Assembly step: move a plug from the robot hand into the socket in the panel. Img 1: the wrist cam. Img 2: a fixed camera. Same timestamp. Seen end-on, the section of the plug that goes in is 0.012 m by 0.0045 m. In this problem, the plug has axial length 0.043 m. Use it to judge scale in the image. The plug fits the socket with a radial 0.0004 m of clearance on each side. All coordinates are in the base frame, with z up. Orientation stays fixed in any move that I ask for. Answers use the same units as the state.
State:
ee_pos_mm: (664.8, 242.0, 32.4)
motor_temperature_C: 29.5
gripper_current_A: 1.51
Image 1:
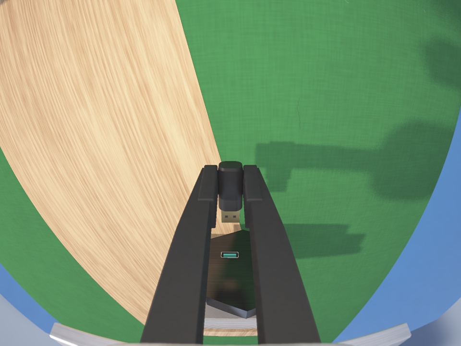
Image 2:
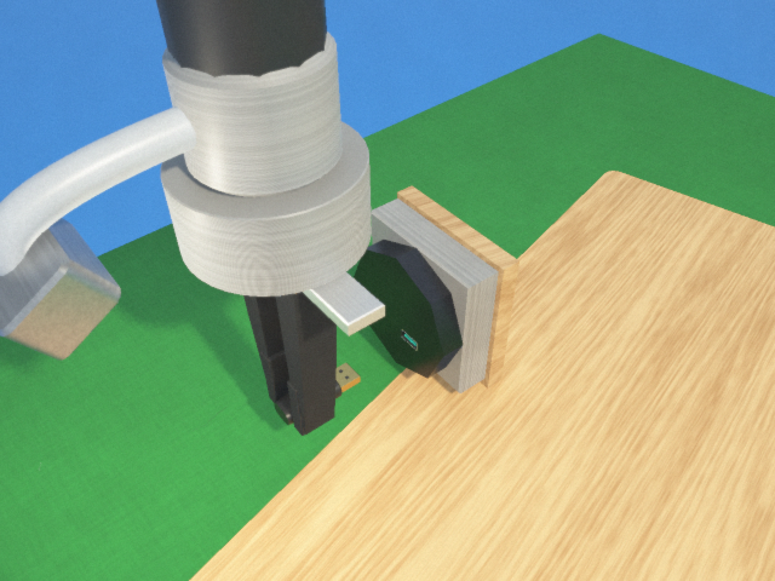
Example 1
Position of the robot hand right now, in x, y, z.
(664.8, 242.0, 32.4)
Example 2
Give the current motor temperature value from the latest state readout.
29.5 C
